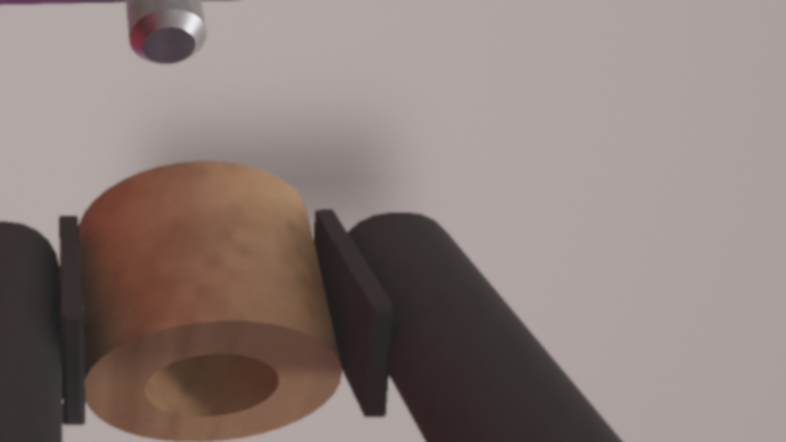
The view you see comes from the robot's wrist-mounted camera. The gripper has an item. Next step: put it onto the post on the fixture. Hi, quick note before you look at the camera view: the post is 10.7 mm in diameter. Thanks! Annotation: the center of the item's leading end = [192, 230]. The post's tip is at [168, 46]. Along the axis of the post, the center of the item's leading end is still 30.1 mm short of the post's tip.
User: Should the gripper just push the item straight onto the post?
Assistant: Yes. It's lined up and straight, so push it straight on.

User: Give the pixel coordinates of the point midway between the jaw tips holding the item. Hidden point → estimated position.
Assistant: [195, 259]

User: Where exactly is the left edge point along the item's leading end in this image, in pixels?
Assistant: [78, 242]

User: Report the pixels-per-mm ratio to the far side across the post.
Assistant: 5.1

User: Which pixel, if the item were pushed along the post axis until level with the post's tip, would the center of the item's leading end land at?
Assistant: [169, 46]

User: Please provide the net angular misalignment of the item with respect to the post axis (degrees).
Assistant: 0
